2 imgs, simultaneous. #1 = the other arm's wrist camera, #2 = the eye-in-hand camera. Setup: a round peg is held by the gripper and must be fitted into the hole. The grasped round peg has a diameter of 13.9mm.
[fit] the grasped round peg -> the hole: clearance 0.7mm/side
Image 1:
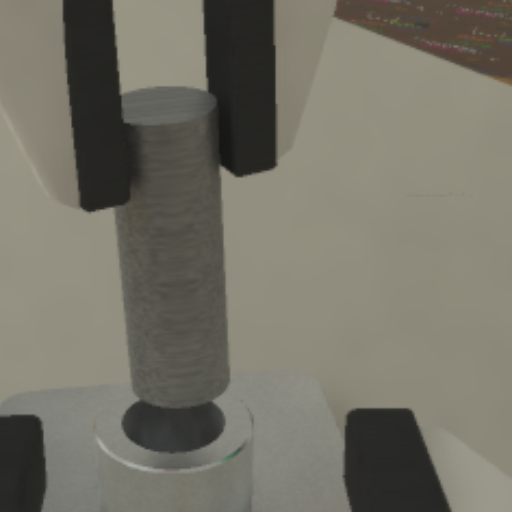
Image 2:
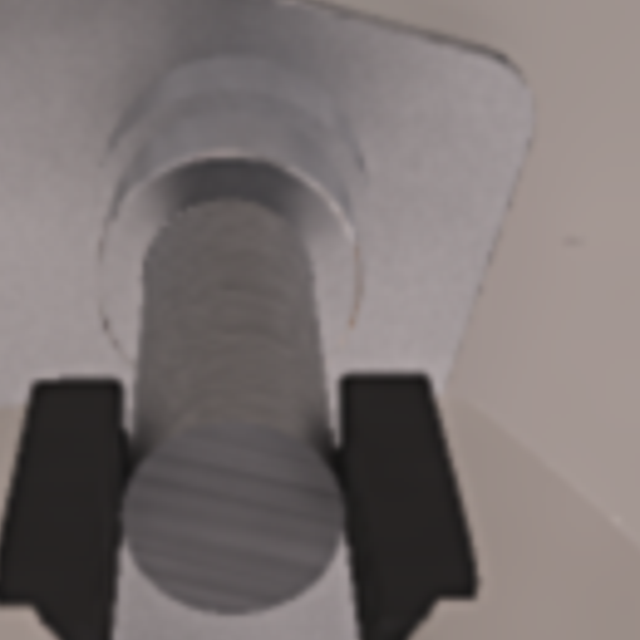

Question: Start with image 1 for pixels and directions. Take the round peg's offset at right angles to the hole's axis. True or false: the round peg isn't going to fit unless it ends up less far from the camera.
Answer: False

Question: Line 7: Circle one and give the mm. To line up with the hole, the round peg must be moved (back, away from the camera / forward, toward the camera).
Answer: Back, away from the camera, 3.3 mm

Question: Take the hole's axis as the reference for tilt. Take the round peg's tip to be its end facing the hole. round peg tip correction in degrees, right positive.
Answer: -3

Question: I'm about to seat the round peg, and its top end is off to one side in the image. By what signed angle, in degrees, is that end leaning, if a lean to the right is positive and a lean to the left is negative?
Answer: -3°

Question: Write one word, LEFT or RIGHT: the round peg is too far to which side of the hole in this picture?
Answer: RIGHT

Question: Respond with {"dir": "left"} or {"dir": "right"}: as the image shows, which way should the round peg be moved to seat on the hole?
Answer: {"dir": "left"}

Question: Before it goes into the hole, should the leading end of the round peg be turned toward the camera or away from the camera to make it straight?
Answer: away

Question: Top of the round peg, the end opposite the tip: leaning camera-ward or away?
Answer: Away
